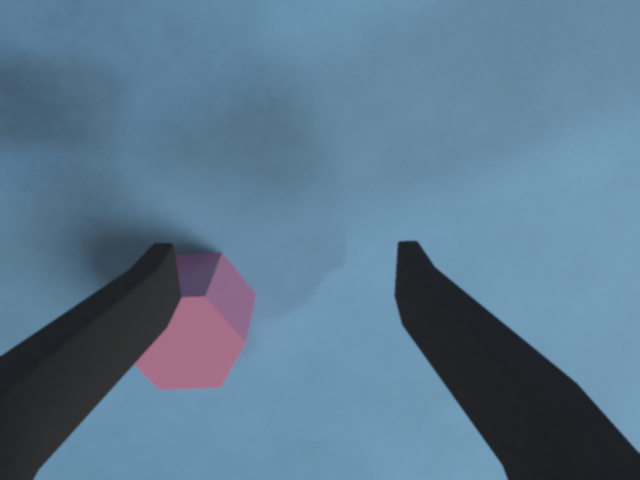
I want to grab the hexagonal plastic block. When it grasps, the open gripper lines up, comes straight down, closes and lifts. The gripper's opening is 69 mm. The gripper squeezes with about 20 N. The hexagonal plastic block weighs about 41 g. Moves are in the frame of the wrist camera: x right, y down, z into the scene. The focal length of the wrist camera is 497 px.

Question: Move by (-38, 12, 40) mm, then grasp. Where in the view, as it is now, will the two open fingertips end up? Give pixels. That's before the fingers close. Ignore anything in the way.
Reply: (110, 296) and (284, 295)

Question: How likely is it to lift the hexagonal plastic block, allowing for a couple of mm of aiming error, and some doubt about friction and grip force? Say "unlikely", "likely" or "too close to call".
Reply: likely
